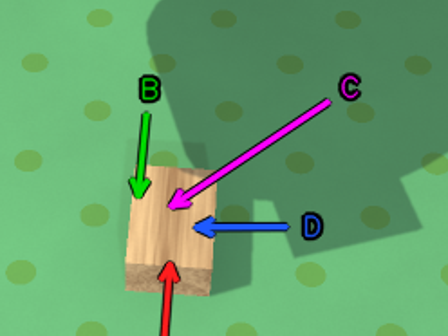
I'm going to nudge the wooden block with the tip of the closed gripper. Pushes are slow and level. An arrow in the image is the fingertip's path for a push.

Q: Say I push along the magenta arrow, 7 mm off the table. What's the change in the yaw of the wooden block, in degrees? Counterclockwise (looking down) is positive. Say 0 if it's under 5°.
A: 37
